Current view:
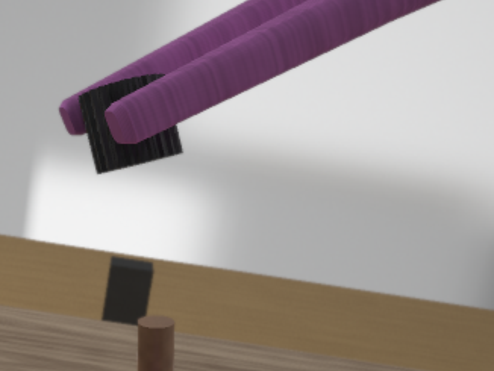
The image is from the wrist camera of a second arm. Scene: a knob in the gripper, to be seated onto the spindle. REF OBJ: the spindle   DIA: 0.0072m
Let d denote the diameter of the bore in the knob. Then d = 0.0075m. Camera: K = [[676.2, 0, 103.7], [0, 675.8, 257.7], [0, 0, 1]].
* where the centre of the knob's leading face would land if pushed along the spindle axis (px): [139, 319]

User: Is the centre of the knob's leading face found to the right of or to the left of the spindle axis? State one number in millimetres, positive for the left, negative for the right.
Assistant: 3.3

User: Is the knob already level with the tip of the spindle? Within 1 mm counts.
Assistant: no
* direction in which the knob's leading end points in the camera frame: [0.24, 0.96, 0.11]

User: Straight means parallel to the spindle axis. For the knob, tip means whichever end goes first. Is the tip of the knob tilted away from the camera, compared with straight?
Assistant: No

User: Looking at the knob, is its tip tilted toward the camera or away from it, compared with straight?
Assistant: toward
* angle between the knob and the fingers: 76.2 degrees
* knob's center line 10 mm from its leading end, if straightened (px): [140, 108]
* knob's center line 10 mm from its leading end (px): [127, 110]

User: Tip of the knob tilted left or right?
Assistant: Right

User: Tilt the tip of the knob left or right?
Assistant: Left
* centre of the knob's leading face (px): [139, 163]
